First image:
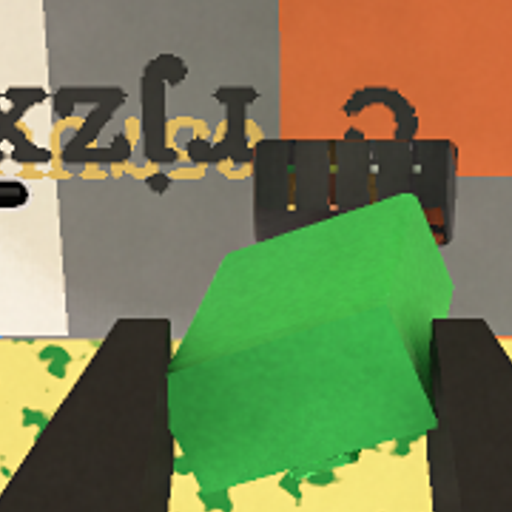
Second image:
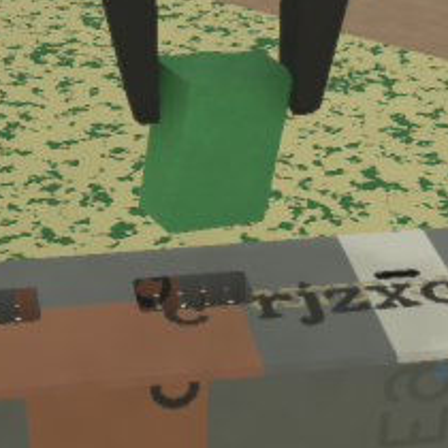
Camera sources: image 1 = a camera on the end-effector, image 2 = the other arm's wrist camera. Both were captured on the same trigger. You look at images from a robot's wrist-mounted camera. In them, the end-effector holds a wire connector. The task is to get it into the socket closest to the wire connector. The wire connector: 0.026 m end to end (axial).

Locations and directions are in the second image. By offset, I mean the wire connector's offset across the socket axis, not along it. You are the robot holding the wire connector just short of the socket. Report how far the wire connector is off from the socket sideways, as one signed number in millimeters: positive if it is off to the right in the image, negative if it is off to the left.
+1.4 mm
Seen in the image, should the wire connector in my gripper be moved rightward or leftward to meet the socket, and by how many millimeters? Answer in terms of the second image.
Leftward, 1.4 mm
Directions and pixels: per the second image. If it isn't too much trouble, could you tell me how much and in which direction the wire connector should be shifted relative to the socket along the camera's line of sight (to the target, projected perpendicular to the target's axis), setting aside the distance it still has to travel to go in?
3.0 mm toward the camera
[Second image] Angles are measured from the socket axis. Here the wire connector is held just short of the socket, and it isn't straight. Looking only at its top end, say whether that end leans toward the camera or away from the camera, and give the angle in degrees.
Away from the camera, 1.8°
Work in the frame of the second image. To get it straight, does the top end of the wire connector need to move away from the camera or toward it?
Toward
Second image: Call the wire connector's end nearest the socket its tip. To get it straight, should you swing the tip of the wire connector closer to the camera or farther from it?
farther
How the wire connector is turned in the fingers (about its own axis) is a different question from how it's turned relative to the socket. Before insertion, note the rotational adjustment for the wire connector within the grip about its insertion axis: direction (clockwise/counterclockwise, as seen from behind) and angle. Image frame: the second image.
Clockwise, 23.5°
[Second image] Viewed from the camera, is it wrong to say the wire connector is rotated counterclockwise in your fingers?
No
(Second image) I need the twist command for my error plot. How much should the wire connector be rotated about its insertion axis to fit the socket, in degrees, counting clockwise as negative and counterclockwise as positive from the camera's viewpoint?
-23.5°
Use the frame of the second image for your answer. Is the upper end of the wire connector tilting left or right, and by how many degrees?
Right, 9.4 degrees
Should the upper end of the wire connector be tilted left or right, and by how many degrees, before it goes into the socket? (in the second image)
Left, 9.4 degrees
